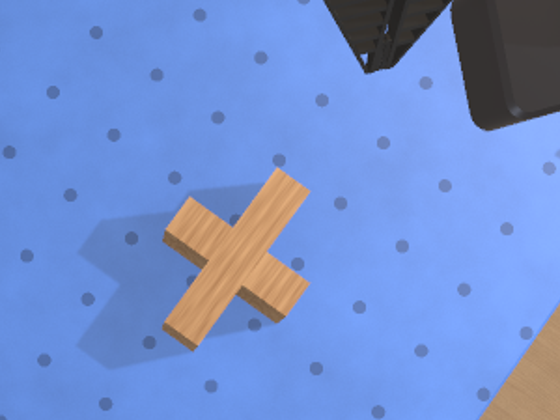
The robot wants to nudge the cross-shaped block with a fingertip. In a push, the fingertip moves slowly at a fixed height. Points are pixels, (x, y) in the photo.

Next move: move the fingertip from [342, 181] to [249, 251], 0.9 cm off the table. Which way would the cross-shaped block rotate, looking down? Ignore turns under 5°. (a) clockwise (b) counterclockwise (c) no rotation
b
